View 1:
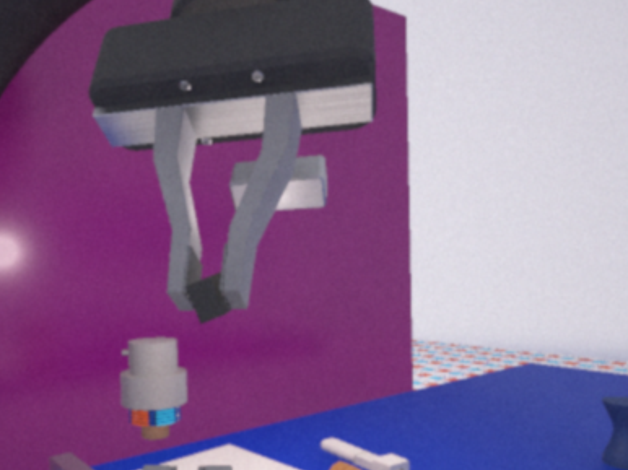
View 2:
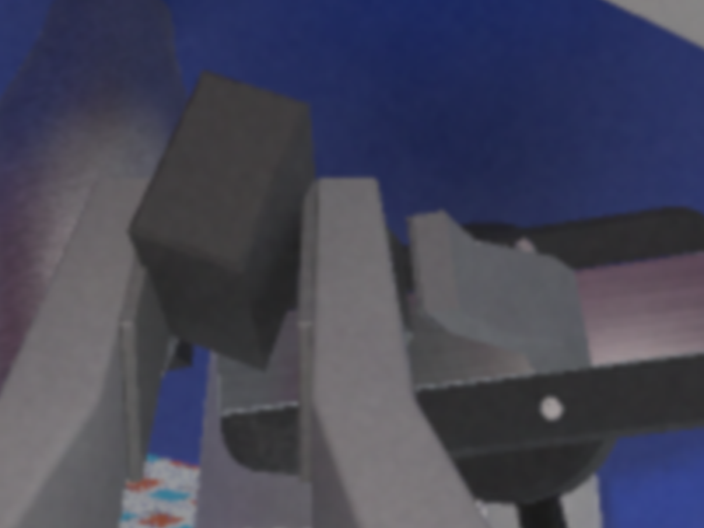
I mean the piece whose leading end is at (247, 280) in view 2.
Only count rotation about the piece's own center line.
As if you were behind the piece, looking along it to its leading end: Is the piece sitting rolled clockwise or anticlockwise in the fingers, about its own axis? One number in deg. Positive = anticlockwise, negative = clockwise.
-20
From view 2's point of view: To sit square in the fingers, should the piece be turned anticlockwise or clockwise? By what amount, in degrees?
20° anticlockwise
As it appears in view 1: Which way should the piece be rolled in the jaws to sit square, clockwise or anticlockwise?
Clockwise
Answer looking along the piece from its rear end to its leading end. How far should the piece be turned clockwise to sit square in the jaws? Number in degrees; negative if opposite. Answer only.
-20
